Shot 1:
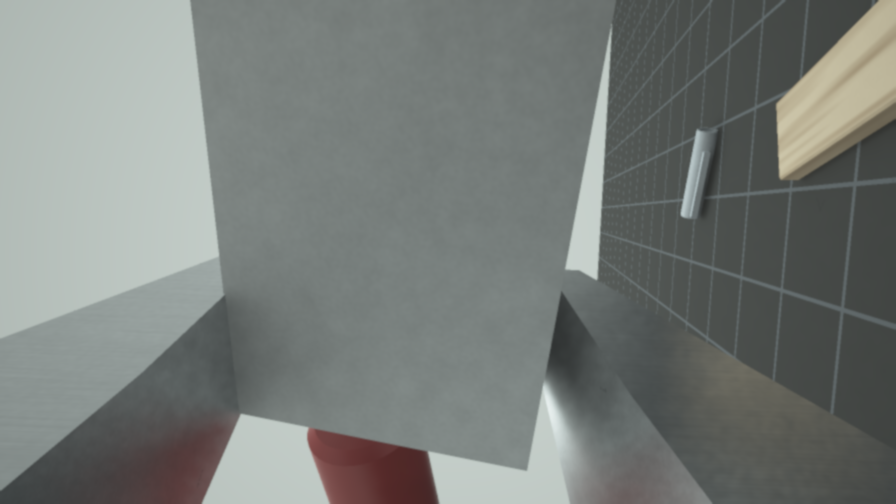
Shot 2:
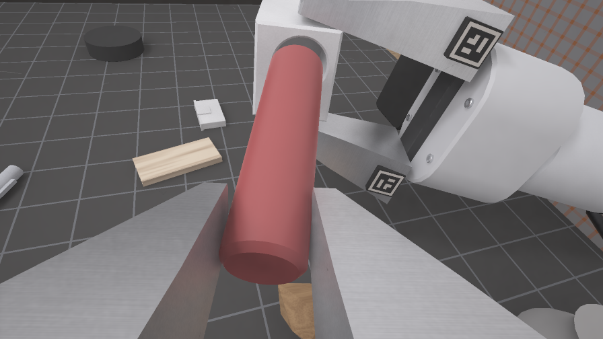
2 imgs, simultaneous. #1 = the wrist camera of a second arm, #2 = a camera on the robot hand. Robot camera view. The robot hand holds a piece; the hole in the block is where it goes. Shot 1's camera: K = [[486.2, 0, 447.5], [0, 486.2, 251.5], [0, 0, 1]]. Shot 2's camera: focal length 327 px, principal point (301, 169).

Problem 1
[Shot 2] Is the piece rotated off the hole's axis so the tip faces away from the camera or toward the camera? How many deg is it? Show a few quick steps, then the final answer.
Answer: If it were straight, the piece would be seen about 21° from end-on
It's seen about 33° from end-on
Its back end leans 33 - 21 = 12° away from the camera, so its tip points toward the camera
Answer: toward, 12°
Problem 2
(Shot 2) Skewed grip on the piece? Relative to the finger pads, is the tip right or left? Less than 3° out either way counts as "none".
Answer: right
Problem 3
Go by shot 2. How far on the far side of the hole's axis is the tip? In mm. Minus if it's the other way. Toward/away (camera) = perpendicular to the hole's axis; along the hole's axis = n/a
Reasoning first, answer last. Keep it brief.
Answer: Shot 2: tip at (296, 67), hole at (300, 65)
Shot 1: tip at (361, 412), hole at (375, 373)
Let g be the gap along the axis, d the offset away from shot 2's camera, and s the offset to the right in shot 2
s ≈ -1.6 mm
In shot 2 it looks 0.7 mm out along the axis: 0.35 g + 0.94 d + 0.01 s = 0.7
In shot 1 it looks 7.7 mm out along the axis: 0.8 g + 0.26 d + 0.55 s = 7.7
Solving: g = 11.9 mm, d = -3.7 mm
Answer: -3.7
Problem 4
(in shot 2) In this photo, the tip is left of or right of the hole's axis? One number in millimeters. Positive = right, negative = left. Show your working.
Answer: Tip at (296, 67), hole at (300, 65)
Gap along the axis ≈ 12.0 mm
Pushed straight in, it lands at (296, 57)
Its miss has a component of 3.4 px left
Scale that way ≈ 2.14 px/mm
Offset = 3.4 / 2.14 = 1.6 mm
Answer: -1.6
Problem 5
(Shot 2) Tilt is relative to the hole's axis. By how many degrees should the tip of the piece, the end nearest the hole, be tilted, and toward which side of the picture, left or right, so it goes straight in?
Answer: 6° to the left
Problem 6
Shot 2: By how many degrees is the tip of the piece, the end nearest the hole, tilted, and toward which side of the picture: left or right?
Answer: 6° to the right
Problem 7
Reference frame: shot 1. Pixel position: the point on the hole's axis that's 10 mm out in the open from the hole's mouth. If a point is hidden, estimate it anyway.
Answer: (374, 414)
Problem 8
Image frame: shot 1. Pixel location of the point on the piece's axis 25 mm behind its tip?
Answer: (385, 495)
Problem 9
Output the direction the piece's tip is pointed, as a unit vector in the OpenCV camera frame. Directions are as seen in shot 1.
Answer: [-0.14, -0.89, -0.42]
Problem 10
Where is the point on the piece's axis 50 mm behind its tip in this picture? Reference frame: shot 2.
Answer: (282, 149)
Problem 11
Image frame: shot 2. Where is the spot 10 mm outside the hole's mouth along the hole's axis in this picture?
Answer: (300, 73)
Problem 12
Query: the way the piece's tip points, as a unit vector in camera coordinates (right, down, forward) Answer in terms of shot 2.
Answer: [0.09, -0.76, 0.65]
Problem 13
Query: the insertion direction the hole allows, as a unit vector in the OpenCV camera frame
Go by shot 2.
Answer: [-0.02, -0.62, 0.79]
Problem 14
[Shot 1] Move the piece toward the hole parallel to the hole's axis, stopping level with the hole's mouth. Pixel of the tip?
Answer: (361, 364)
